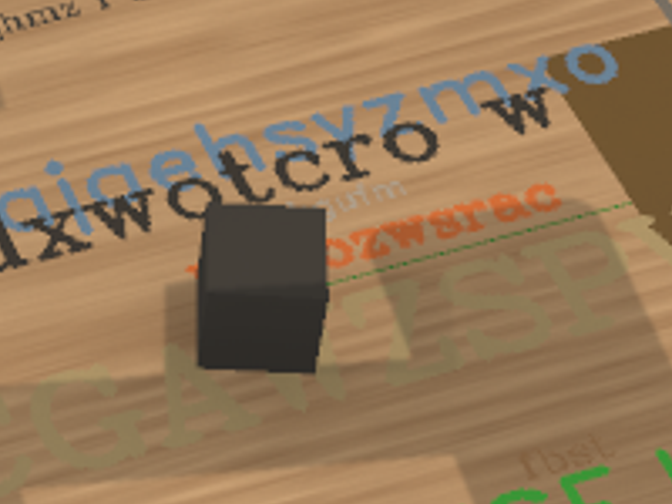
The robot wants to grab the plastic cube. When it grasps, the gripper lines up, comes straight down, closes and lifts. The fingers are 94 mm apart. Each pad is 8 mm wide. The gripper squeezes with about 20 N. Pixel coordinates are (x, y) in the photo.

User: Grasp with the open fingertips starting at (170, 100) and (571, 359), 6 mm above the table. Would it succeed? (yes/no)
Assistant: no
